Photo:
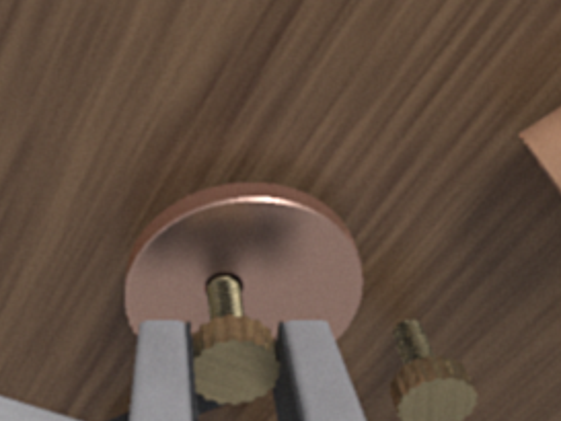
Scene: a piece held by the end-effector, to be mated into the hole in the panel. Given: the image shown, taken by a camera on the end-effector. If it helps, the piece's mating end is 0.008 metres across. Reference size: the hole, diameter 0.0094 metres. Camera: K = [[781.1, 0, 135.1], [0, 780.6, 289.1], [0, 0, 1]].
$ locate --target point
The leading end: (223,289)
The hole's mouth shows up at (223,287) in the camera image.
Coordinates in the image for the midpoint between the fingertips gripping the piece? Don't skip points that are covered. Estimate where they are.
(231,350)
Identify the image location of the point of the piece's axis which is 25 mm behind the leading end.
(233,365)
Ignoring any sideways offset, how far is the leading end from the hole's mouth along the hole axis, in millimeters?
1.1 mm
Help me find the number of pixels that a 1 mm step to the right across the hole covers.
4.2
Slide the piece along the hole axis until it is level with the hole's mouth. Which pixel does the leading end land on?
(222,286)
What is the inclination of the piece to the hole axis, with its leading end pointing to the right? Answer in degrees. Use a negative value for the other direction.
0
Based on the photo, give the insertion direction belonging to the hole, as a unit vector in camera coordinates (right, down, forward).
[0.00, -0.64, 0.77]
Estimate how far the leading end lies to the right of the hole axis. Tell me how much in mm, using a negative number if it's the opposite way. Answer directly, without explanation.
-0.2
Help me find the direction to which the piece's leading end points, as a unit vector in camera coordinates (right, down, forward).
[0.00, -0.64, 0.77]
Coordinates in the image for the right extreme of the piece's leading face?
(239,287)
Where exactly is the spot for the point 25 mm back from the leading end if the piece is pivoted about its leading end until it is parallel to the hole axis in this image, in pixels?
(233,365)
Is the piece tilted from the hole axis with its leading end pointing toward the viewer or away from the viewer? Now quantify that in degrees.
0°
